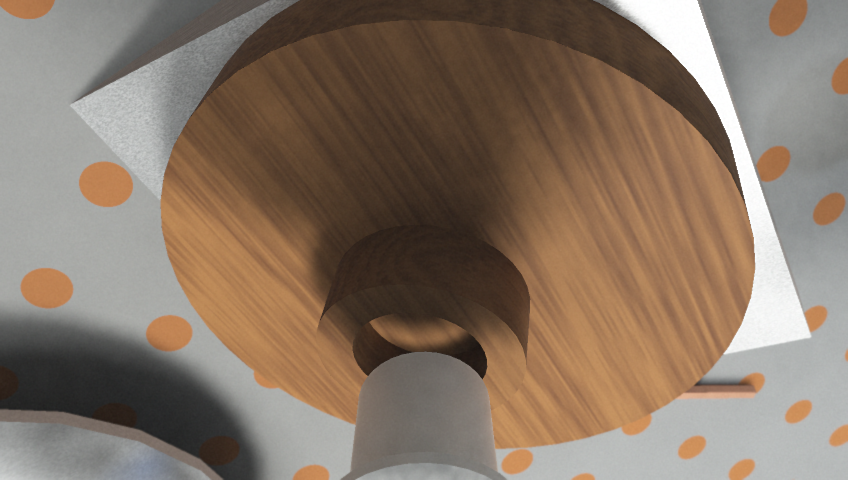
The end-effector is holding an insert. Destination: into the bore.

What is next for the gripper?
Swing the insert's tail end 7° left and 16° farther from the camera, pivoting on its leading end. Move the insert 2.3 mm left. Then slide it straight in.
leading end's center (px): (423,405)
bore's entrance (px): (419,358)
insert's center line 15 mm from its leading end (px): (423,469)
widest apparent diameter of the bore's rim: 136 px
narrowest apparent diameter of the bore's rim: 83 px
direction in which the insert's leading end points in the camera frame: [0.00, -0.47, 0.88]
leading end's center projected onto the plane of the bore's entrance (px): (431,360)
